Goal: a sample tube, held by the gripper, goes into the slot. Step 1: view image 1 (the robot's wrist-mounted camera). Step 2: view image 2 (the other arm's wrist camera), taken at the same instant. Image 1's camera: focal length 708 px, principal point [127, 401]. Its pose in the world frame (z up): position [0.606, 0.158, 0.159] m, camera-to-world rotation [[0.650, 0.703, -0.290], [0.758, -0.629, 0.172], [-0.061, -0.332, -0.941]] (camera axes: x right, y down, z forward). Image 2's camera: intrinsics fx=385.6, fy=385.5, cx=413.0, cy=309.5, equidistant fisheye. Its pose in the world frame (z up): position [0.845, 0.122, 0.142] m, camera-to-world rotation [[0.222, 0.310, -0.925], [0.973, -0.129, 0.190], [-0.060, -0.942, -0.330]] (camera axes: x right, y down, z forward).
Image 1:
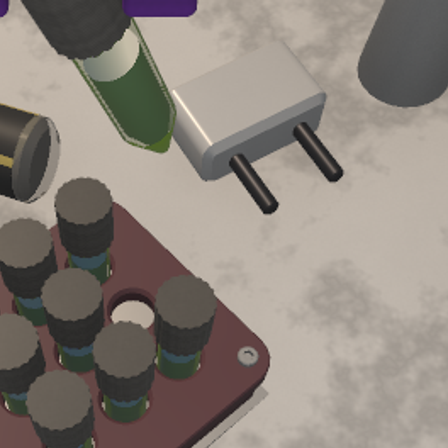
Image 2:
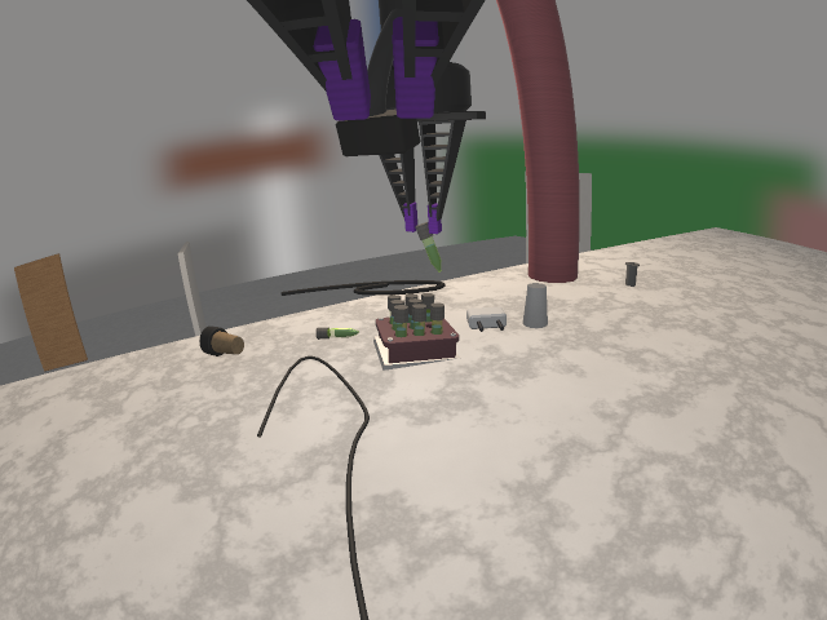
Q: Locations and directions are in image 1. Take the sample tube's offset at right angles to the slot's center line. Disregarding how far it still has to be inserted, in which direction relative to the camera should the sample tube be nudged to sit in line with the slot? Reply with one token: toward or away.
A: toward

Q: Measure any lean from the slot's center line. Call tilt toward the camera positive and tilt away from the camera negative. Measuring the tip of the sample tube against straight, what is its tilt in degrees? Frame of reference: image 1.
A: -11°

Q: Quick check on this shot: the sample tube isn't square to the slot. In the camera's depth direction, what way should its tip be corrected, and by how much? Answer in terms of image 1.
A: Toward the camera, 11°

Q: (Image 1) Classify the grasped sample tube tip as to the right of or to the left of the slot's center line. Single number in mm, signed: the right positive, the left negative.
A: +4.6

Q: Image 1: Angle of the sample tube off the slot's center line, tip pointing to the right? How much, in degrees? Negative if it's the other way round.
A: +19

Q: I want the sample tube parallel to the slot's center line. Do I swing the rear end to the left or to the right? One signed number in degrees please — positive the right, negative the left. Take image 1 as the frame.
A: +19
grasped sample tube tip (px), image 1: [162, 147]
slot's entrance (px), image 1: [133, 310]
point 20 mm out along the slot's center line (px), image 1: [133, 259]
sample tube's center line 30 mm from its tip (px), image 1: [90, 17]
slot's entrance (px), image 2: [431, 325]
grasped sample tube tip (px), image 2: [439, 271]
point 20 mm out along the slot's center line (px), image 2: [432, 303]
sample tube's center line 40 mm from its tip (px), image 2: [422, 226]
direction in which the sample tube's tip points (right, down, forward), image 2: [0.36, 0.88, 0.30]
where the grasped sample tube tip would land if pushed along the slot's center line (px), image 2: [438, 325]
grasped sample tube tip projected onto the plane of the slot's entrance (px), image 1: [154, 299]
